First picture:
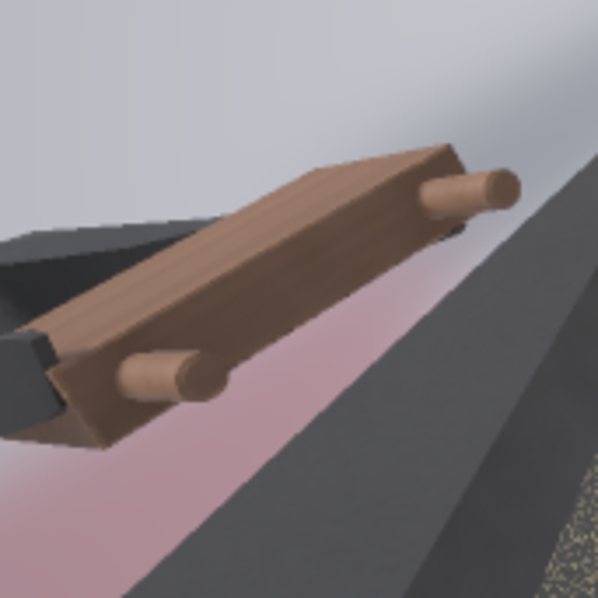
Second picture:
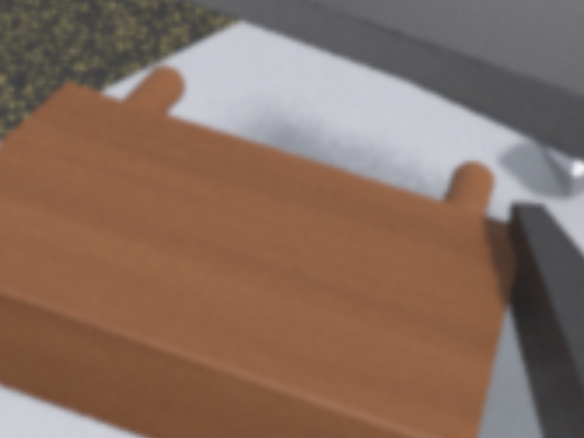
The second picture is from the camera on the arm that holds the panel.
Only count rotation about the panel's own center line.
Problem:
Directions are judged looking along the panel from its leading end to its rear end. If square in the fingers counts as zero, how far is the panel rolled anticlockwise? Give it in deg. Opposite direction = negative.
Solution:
11
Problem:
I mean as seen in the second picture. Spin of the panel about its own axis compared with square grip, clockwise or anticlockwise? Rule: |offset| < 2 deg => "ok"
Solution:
Clockwise
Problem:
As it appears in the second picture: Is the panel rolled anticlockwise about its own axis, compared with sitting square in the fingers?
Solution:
No
